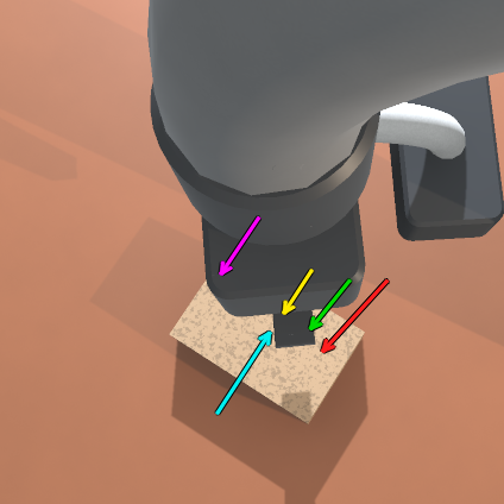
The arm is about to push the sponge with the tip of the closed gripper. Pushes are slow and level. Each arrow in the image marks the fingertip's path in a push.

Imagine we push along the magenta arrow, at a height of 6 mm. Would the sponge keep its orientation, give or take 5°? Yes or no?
No
